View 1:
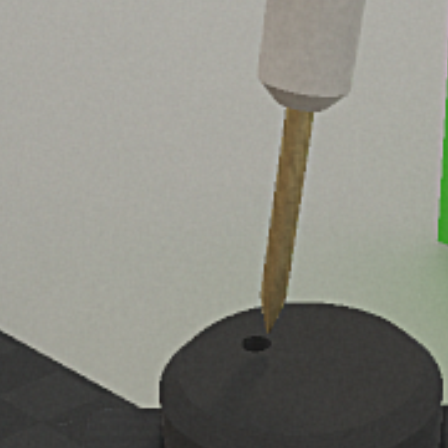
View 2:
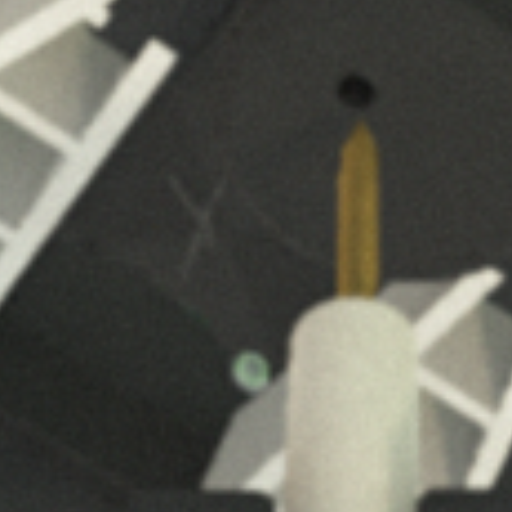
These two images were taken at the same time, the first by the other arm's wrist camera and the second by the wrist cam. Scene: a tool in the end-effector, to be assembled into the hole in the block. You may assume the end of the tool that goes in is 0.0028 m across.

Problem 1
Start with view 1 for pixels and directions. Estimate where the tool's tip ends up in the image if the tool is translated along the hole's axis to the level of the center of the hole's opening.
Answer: (268, 347)
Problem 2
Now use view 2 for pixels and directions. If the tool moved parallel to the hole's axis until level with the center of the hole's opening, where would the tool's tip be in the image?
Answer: (365, 108)
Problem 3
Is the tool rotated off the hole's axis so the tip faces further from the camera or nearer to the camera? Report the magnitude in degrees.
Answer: 3.6° further
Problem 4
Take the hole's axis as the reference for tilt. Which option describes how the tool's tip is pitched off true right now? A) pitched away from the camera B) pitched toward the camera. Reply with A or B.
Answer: A
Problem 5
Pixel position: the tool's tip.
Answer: (360, 122)
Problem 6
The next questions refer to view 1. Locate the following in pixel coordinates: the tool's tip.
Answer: (268, 332)
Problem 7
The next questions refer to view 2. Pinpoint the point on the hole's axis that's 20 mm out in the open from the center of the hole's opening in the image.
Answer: (296, 253)
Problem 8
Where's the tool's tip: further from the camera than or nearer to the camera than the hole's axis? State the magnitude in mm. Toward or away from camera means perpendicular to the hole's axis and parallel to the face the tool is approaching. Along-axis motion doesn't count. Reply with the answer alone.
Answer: 1 mm further
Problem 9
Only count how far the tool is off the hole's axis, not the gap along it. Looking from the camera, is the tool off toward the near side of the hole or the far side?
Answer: Far side
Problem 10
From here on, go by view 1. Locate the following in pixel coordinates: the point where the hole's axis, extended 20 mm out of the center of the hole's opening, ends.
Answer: (245, 167)
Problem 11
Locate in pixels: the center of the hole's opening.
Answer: (255, 343)
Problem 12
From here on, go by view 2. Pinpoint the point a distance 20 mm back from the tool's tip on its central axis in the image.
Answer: (356, 289)
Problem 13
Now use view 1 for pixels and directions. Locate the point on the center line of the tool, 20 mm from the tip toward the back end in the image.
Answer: (294, 146)
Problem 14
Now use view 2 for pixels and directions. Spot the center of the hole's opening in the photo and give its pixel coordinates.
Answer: (355, 92)
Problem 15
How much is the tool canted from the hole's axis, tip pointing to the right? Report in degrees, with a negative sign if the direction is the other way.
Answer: -10.9
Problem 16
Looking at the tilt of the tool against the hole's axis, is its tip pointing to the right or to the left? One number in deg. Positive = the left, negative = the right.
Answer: 10.9
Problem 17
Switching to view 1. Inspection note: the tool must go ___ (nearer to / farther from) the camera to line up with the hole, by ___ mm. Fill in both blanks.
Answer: Farther from, 1 mm
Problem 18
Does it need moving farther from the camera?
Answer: Yes.
